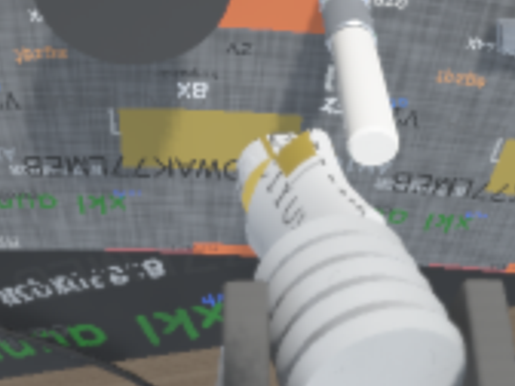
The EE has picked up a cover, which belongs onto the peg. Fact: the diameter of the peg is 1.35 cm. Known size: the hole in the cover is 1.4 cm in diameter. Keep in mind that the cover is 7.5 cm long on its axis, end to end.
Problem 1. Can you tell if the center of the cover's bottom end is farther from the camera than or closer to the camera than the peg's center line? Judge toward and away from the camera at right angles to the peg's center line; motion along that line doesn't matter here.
closer
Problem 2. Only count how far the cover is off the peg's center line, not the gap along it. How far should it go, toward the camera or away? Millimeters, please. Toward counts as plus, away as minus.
-7.1 mm
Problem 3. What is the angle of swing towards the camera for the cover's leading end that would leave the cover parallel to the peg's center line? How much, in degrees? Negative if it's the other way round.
12
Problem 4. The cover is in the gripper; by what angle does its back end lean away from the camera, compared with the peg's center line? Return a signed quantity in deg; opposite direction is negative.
-12
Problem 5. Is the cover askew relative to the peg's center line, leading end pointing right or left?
left
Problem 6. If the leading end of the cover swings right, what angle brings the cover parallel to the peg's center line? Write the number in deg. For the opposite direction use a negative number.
13
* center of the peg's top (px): (373, 148)
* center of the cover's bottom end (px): (277, 171)
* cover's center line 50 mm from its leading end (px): (339, 299)
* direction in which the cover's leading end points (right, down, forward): [-0.21, -0.68, 0.70]
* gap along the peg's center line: 13.2 mm
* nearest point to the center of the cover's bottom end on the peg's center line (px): (380, 183)
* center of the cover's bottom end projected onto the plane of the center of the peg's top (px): (276, 137)
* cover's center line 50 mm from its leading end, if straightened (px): (284, 346)
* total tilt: 17 degrees
